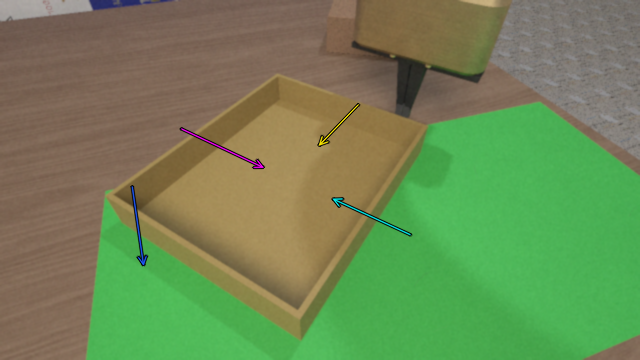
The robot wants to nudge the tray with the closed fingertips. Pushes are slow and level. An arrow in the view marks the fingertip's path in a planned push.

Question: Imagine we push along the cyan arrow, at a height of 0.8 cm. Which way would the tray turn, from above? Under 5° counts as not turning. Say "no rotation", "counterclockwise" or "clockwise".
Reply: no rotation
